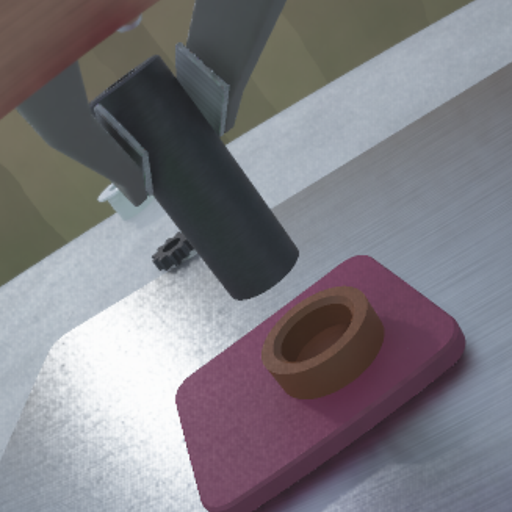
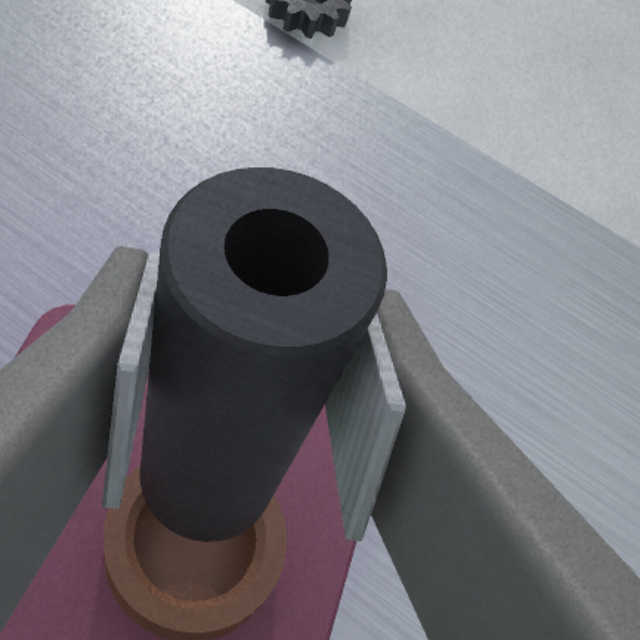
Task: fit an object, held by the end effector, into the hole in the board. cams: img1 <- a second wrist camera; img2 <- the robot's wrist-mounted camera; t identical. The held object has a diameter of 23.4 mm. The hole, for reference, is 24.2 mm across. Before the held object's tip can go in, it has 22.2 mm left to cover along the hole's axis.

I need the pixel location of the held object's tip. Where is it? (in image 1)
[263, 271]
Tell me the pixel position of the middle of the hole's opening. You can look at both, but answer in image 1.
[312, 328]
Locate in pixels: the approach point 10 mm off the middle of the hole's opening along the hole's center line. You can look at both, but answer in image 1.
[295, 303]
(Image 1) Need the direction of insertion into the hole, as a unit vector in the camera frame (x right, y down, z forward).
[0.58, 0.75, 0.32]
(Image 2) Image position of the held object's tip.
[207, 474]
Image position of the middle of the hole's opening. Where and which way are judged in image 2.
[196, 534]
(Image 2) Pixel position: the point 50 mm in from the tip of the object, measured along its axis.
[251, 332]
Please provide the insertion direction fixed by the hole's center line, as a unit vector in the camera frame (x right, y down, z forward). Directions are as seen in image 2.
[-0.15, 0.51, 0.85]
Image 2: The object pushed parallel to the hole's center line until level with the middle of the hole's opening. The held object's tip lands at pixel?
[195, 512]
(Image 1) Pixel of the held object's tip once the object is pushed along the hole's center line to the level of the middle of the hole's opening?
[303, 326]
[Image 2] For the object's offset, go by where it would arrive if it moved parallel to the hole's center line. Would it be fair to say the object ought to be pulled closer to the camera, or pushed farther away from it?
pulled
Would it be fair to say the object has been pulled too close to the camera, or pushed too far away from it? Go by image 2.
pushed
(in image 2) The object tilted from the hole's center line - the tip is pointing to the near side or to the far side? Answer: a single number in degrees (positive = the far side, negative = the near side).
0
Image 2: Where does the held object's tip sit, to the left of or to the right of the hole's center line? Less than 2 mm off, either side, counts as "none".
none
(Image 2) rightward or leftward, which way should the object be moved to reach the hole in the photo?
rightward
